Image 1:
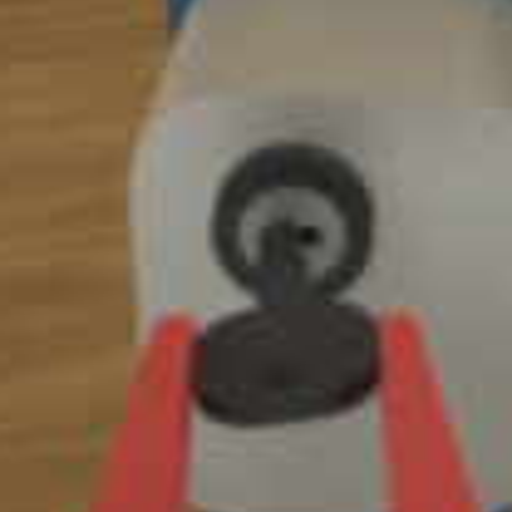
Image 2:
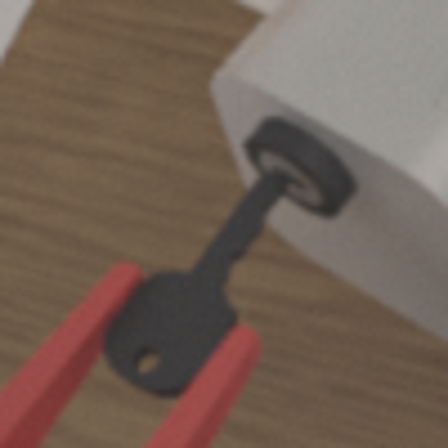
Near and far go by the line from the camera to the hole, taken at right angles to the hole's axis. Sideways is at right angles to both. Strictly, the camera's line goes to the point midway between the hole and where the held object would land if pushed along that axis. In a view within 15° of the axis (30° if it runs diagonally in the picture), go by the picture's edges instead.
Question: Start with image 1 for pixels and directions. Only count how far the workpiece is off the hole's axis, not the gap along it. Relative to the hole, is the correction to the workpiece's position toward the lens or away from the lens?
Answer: Away from the lens
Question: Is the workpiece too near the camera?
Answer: Yes
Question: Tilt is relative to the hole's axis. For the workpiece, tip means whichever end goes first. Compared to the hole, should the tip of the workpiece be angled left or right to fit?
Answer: Right.
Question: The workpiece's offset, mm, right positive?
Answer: -0.9 mm
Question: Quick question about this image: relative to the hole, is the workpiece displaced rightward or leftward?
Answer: It's displaced leftward.
